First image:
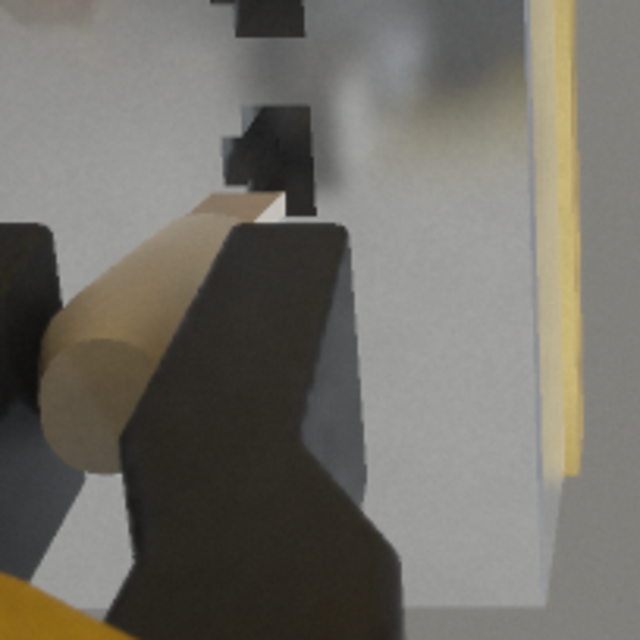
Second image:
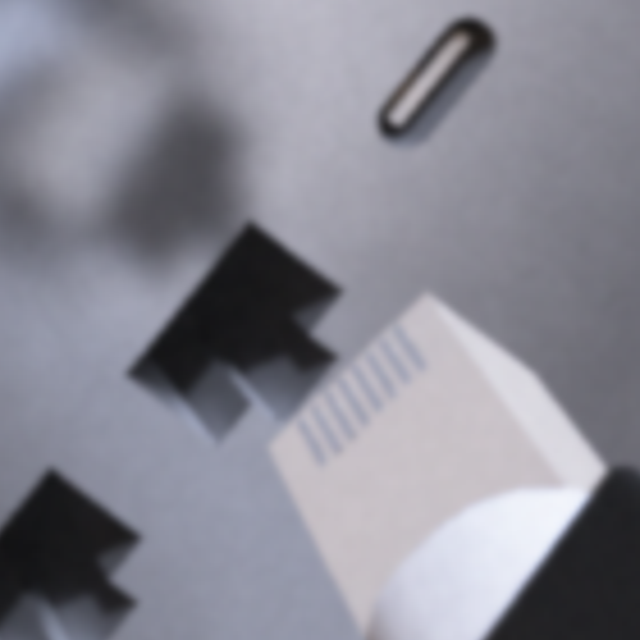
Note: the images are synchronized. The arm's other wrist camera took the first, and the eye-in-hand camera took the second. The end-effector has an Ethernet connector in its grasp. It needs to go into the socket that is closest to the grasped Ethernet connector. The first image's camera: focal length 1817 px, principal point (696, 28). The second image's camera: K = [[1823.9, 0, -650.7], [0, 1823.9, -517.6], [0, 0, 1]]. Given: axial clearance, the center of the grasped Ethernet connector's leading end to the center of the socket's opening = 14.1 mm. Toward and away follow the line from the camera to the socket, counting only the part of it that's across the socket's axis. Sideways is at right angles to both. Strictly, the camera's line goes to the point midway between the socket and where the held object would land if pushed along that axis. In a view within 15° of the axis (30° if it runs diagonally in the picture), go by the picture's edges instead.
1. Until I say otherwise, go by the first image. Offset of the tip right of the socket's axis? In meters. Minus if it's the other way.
0.002

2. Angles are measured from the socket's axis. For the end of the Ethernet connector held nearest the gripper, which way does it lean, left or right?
left

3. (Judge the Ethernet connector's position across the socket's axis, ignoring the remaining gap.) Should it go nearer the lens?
Yes

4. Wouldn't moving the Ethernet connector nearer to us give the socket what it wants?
Yes

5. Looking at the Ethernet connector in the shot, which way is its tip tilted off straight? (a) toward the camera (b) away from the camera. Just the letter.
b

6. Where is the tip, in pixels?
(251, 252)

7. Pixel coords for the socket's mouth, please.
(278, 161)

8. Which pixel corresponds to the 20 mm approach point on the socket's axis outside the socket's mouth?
(230, 238)

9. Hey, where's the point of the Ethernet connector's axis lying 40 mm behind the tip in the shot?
(123, 387)

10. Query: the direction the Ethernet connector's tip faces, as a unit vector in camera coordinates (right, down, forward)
[-0.01, -0.12, 0.99]

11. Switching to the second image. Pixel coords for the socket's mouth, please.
(234, 333)

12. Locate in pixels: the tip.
(396, 407)

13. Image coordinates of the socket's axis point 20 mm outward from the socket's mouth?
(414, 537)

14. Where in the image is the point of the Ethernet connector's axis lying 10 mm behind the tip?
(484, 547)

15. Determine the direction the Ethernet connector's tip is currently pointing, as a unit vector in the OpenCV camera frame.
[0.15, -0.15, 0.98]

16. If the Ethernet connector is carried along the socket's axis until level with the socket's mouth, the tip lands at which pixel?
(270, 279)

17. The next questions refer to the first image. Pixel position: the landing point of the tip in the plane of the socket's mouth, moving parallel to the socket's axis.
(284, 196)
